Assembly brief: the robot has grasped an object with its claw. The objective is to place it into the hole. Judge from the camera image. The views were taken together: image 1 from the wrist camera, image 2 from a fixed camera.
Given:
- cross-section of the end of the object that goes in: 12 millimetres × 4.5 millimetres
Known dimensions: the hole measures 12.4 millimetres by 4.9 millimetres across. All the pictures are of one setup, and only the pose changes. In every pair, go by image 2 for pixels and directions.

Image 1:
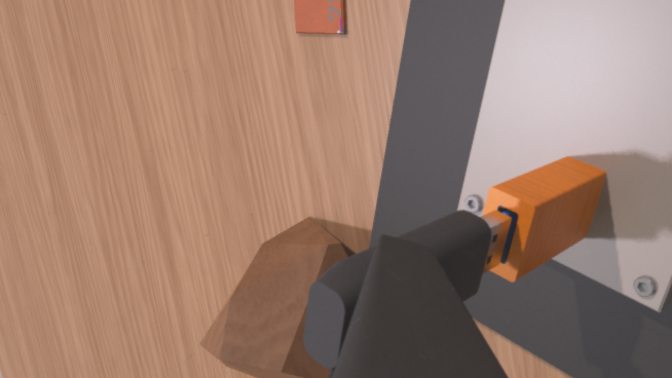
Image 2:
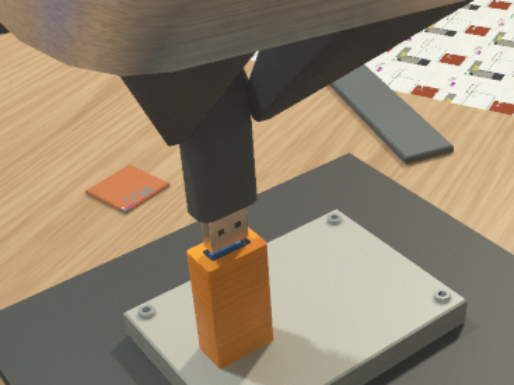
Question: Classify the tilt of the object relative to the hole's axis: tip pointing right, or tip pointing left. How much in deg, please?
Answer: 0°

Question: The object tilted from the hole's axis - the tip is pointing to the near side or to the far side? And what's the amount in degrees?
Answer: 0°

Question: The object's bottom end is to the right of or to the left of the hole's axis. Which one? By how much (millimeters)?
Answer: 0.0 mm

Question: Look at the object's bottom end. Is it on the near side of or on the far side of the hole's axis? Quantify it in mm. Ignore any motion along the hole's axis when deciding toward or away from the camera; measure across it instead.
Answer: 0.0 mm

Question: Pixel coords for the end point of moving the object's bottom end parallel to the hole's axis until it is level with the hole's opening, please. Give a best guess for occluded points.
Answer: [227, 247]

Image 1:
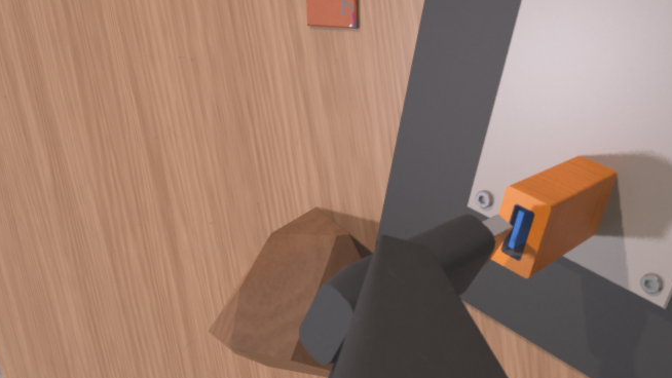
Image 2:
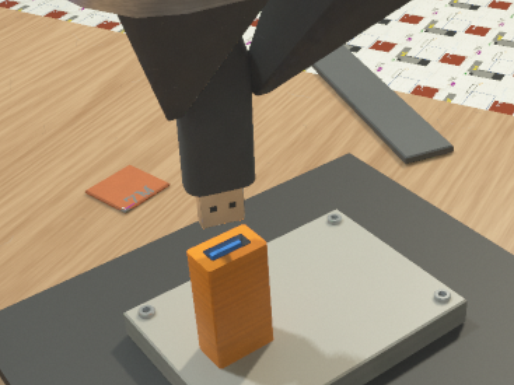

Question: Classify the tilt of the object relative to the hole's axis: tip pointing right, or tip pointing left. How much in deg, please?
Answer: 2° left

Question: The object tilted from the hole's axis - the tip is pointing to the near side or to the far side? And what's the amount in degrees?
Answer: 0°

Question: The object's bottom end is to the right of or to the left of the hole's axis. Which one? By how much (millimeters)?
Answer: 0.7 mm left

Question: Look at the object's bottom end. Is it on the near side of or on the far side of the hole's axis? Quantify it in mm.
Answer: 1.4 mm to the far side

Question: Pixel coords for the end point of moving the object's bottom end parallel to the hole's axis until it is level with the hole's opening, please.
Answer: [224, 244]

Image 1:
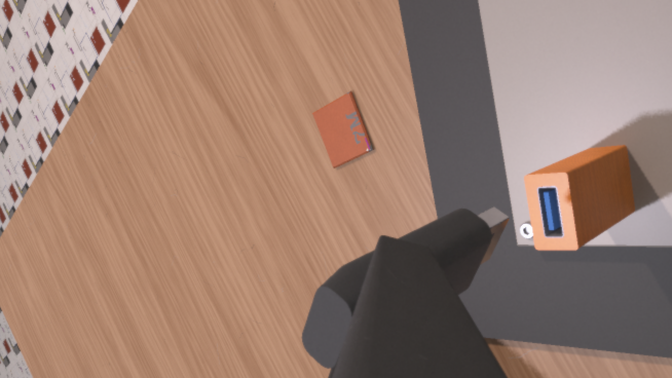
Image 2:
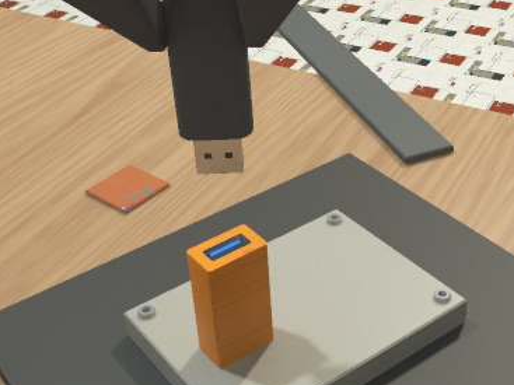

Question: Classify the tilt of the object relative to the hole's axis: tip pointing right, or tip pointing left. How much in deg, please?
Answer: 0°

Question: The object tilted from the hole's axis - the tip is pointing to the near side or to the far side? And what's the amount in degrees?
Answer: 2° to the far side

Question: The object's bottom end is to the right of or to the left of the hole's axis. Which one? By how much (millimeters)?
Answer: 0.4 mm right

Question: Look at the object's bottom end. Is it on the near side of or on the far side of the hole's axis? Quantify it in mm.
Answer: 2.2 mm to the far side

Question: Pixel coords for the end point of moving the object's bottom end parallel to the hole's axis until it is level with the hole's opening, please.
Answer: [228, 242]

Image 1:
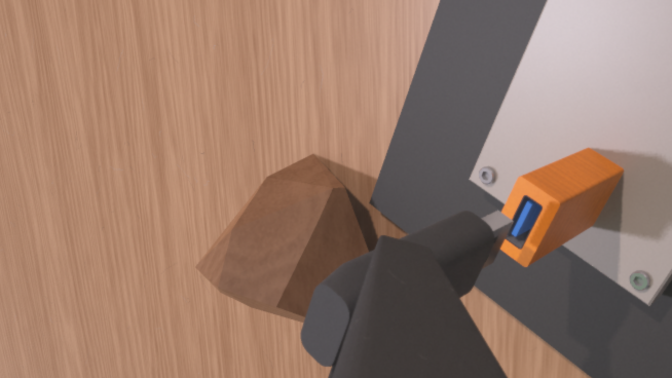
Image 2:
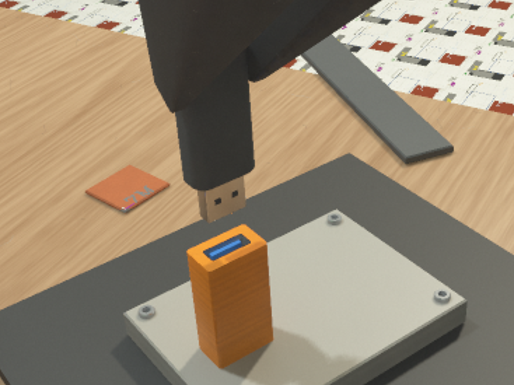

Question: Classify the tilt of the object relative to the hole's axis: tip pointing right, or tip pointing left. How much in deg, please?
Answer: 0°

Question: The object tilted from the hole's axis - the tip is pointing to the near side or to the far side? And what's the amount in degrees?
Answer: 0°

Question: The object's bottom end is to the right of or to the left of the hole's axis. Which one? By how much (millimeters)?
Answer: 0.0 mm

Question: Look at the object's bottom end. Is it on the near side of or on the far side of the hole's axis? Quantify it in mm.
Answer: 0.0 mm

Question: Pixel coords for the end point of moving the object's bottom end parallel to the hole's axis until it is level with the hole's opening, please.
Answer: [226, 247]

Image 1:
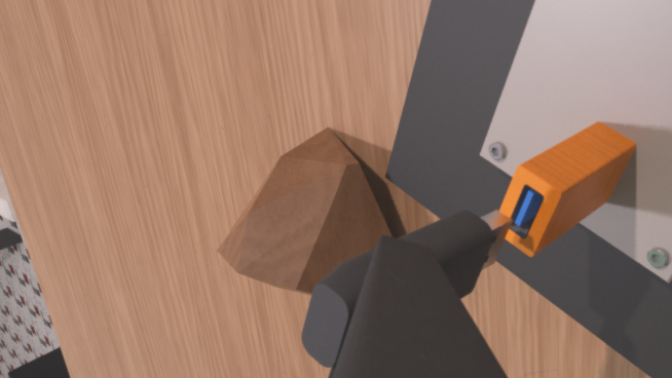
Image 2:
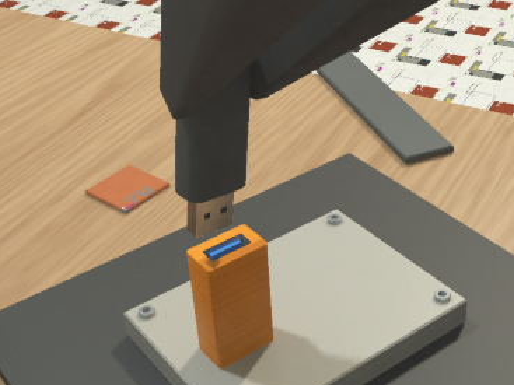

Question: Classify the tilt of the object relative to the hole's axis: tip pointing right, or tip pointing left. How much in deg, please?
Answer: 7° left

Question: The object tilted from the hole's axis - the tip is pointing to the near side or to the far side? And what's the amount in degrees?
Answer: 4° to the near side

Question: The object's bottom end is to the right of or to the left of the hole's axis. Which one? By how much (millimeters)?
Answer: 4.0 mm left

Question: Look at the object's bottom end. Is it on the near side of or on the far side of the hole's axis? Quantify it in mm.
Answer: 1.2 mm to the near side

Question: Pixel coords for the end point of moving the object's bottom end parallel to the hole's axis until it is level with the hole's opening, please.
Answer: [212, 251]

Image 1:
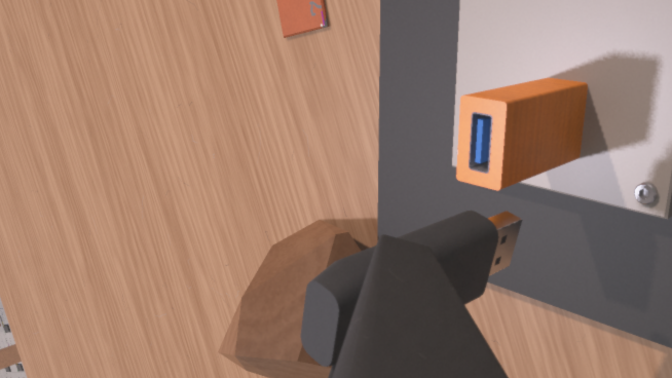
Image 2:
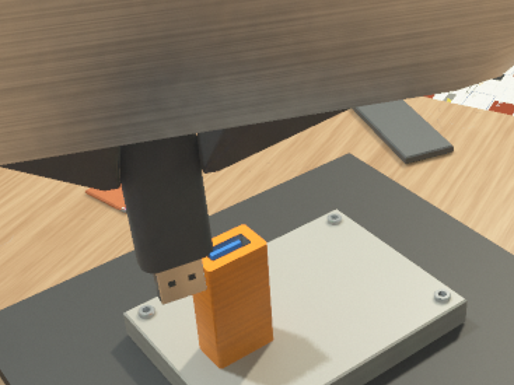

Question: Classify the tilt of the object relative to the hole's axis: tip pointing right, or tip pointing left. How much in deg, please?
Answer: 2° right

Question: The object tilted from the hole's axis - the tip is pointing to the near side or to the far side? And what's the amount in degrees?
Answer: 2° to the near side

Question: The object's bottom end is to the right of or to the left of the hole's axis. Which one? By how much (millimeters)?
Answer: 13.1 mm left

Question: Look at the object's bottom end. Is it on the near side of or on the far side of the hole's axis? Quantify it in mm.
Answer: 17.1 mm to the near side

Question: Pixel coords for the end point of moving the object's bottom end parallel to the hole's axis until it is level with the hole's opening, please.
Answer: [182, 294]
